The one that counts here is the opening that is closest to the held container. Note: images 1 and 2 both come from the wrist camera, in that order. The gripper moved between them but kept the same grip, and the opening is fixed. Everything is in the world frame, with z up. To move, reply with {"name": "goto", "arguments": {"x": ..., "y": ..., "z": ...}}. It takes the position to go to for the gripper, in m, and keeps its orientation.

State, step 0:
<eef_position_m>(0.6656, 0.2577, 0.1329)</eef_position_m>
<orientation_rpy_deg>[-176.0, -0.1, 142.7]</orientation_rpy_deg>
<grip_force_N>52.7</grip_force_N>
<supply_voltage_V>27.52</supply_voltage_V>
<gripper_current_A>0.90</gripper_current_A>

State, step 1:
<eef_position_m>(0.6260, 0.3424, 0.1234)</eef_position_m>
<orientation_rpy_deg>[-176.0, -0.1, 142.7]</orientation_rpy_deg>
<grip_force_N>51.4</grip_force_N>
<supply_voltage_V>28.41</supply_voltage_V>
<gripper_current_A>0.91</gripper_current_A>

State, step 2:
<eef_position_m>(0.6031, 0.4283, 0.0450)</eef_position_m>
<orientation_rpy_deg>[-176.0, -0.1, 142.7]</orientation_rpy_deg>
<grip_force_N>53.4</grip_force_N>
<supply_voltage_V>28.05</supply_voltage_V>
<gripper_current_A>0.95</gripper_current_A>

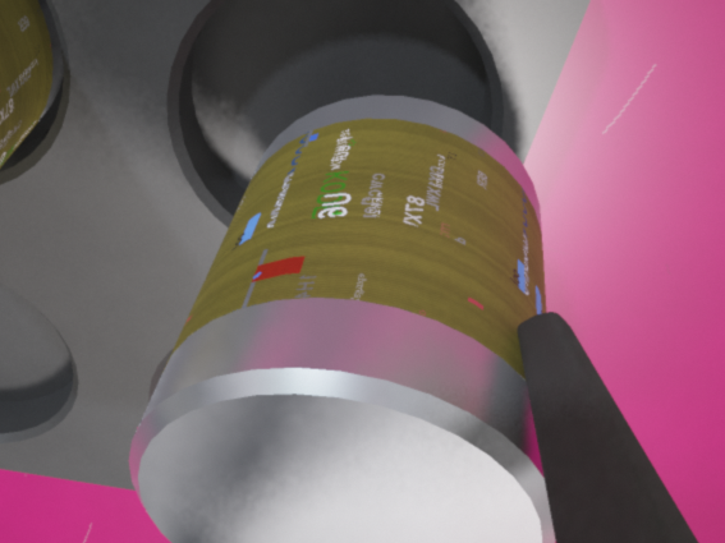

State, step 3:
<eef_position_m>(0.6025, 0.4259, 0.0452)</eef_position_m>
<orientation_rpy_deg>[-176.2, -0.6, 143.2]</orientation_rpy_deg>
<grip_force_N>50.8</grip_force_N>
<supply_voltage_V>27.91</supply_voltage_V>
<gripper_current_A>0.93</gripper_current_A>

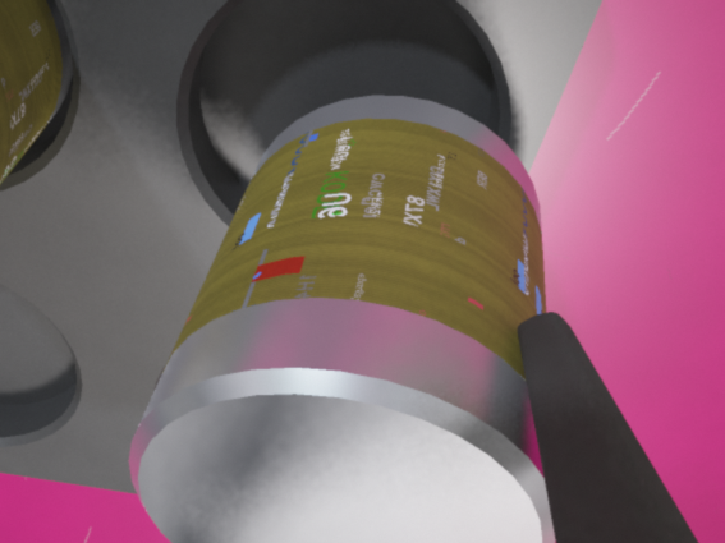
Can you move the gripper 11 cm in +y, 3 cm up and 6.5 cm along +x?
{"name": "goto", "arguments": {"x": 0.6675, "y": 0.5359, "z": 0.0752}}
